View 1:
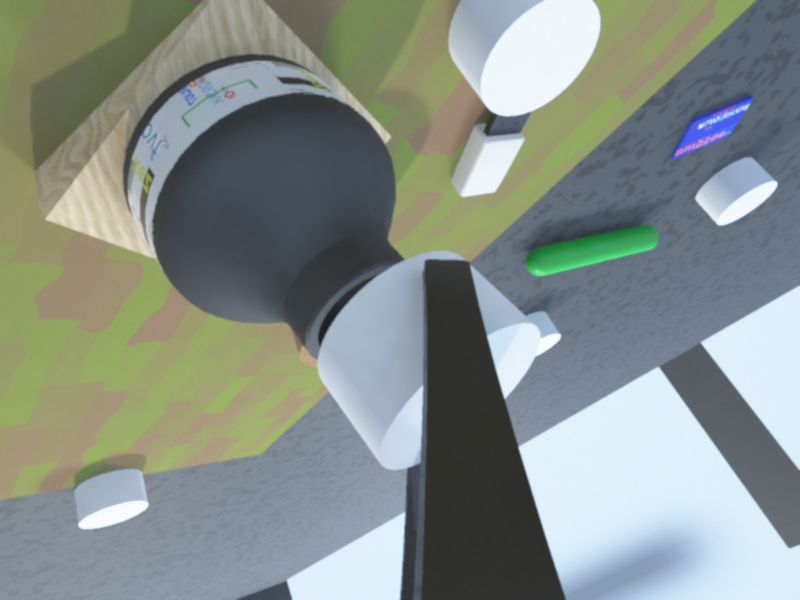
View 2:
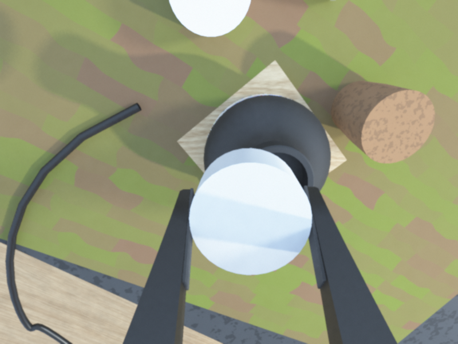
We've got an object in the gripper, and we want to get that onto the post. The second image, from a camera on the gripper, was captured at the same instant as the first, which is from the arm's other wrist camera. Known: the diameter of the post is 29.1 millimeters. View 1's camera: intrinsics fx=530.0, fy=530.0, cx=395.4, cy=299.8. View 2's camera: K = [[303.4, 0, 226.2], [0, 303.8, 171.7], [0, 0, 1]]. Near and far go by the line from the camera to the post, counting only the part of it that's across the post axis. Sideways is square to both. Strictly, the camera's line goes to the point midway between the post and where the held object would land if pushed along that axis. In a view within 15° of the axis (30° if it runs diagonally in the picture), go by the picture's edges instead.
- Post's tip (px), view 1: (366, 315)
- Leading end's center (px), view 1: (397, 324)
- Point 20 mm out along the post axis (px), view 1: (421, 382)
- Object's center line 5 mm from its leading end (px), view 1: (413, 342)
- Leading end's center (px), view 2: (248, 197)
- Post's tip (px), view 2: (276, 183)
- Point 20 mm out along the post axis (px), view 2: (285, 202)
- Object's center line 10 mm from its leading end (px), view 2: (249, 208)
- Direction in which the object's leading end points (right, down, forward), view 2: [0.04, -0.28, 0.96]
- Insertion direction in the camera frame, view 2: [0.02, -0.28, 0.96]
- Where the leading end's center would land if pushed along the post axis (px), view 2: (246, 186)
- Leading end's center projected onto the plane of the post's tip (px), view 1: (361, 283)

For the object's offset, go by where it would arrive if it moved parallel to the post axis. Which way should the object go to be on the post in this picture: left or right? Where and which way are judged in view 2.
right

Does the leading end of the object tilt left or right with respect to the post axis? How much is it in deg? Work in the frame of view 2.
1 degree right

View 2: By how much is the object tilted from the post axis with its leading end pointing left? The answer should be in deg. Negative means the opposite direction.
-1
